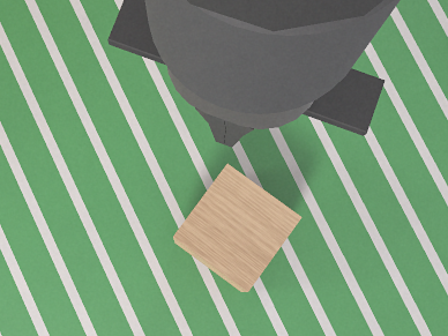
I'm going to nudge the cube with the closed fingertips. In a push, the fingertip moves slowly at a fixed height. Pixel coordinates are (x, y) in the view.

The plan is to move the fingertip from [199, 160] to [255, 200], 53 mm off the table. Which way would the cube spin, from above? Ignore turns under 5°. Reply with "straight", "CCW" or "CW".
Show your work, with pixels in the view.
In the view, it goes mostly right.
The center of mass is at [234, 231].
The push's line passes above the center of mass.
Pushing right, above the center of mass, turns it clockwise.
Answer: CW
